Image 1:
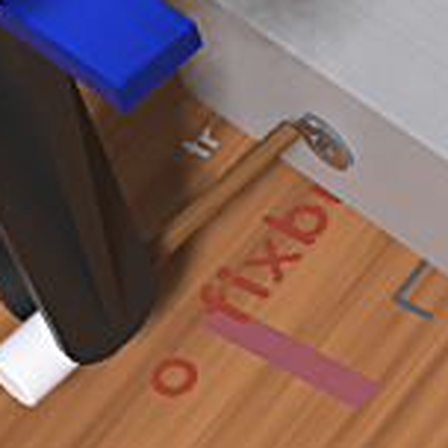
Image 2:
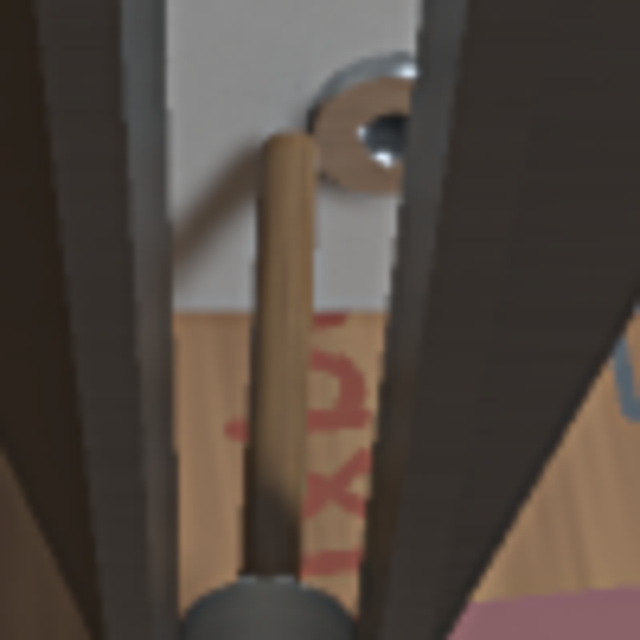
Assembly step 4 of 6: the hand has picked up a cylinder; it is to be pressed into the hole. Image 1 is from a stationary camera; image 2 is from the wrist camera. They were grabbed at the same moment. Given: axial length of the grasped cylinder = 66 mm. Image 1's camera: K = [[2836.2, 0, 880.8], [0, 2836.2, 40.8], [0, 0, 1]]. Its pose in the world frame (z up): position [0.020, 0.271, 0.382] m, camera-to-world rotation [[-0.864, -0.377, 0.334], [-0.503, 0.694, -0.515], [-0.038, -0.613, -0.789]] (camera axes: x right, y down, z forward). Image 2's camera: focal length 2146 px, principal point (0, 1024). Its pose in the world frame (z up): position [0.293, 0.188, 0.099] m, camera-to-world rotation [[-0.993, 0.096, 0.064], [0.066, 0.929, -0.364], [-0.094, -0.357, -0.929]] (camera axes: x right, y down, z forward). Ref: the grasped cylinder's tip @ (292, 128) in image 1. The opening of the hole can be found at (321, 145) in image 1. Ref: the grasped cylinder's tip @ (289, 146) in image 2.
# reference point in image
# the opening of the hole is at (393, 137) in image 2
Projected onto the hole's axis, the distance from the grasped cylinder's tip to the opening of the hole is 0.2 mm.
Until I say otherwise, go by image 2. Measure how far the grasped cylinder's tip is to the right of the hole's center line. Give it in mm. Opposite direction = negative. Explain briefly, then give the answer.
Leading end at (289, 146), hole at (393, 137)
Gap along the axis ≈ 0.2 mm
Pushed straight in, it lands at (289, 144)
Its miss has a component of 103.9 px to the left
Scale that way ≈ 13.94 px/mm
Offset = 103.9 / 13.94 = 7.5 mm
Final answer: -7.5

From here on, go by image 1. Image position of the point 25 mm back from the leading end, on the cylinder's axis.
(189, 220)

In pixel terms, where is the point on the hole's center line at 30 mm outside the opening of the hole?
(197, 257)

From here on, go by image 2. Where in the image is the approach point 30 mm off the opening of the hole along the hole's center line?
(386, 488)

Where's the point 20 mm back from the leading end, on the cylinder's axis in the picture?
(279, 374)

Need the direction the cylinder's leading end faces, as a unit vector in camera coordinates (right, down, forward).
[0.08, -0.93, 0.35]

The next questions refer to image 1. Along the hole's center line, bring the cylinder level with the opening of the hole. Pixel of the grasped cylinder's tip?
(292, 127)
